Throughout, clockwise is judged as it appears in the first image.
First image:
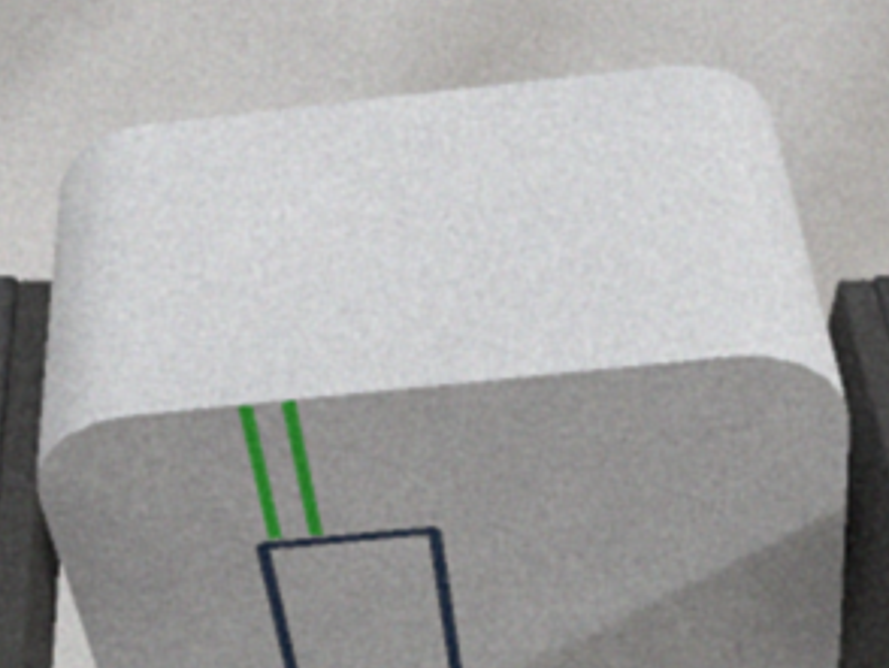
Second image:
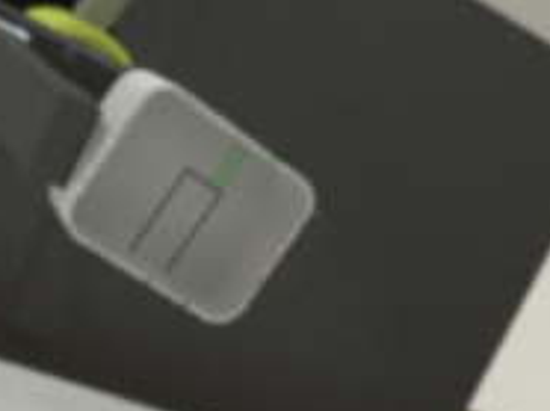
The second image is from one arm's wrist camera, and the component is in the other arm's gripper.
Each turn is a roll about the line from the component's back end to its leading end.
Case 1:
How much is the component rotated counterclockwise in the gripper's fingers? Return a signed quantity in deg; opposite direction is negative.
9
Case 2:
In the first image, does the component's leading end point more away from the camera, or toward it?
Away
